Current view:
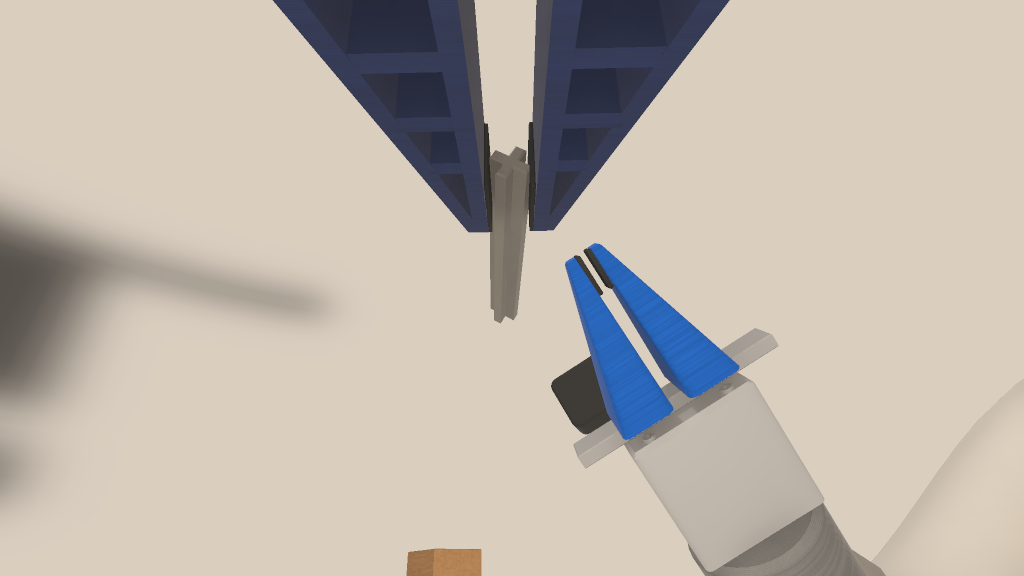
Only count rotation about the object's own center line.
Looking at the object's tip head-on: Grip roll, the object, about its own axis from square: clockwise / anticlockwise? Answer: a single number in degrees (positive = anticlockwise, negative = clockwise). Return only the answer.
+30

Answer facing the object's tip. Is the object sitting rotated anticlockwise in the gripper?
Yes
